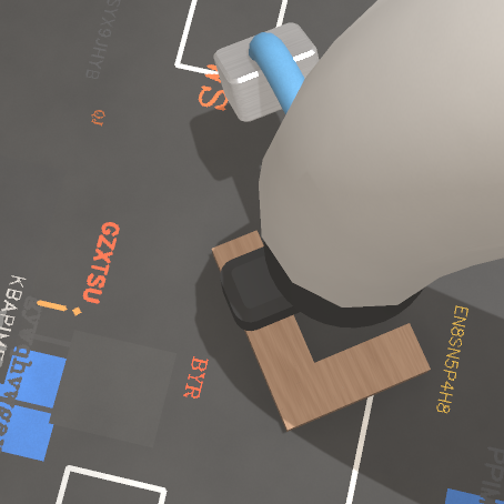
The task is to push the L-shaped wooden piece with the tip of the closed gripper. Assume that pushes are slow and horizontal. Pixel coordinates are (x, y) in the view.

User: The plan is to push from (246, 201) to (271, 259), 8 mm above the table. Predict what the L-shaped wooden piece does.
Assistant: It slides along with almost no turn.
